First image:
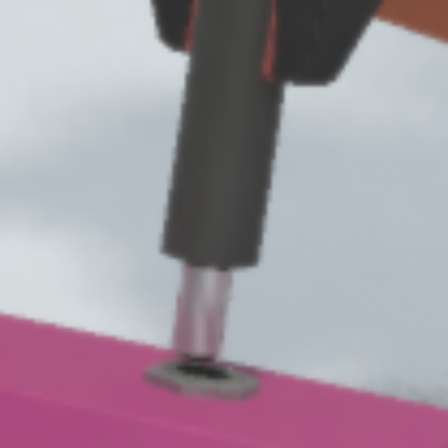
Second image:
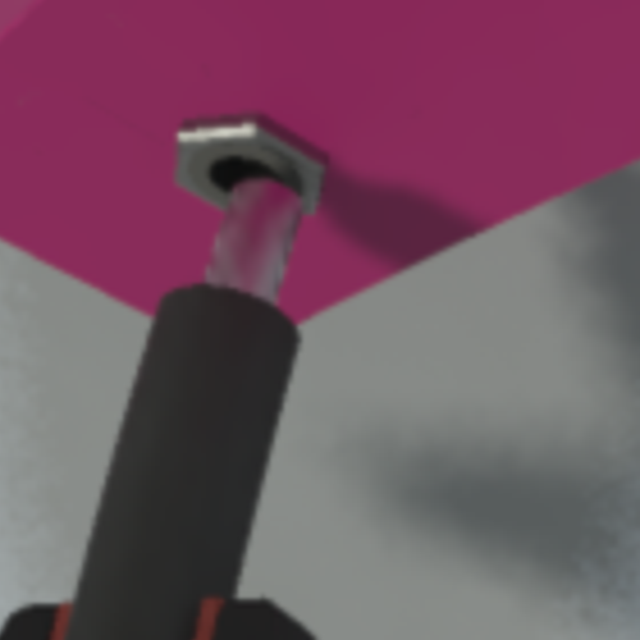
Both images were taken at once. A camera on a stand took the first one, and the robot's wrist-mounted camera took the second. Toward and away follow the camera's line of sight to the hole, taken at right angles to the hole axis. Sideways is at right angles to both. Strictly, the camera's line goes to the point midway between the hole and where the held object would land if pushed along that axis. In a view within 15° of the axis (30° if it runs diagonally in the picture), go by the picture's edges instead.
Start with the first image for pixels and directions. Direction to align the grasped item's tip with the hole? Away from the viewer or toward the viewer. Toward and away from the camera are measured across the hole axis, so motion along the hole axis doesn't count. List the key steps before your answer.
The first image: tip at [194, 357], hole at [203, 372]
The second image: tip at [270, 192], hole at [246, 178]
Let g be the gap along the axis, d the offset away from the first image's camera, and s the offset to the right in the first image
s ≈ -1.2 mm
In the first image it looks 1.5 mm out along the axis: 0.98 g + 0.19 d = 1.5
In the second image it looks 2.1 mm across the axis (right is positive): 0.99 d - 0.12 s = 2.1
Solving: g = 1.1 mm, d = 2.0 mm
So: Toward
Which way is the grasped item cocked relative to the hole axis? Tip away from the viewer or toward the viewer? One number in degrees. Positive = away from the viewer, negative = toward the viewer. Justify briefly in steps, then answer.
If it were straight, the grasped item would be seen about 79° from end-on
It's seen about 78° from end-on
Its tail end leans 79 - 78 = 1° toward the viewer, so its tip points away from the viewer
So: 1
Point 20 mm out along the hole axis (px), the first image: [233, 189]
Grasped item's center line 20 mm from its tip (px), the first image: [221, 174]
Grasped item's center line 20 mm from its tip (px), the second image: [194, 443]
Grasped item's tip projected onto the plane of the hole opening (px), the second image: [274, 179]
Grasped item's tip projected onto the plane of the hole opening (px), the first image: [192, 367]
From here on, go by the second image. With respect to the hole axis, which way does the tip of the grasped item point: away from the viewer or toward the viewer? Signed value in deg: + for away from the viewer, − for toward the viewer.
1
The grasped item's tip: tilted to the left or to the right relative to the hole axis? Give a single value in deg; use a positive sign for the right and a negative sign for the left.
1
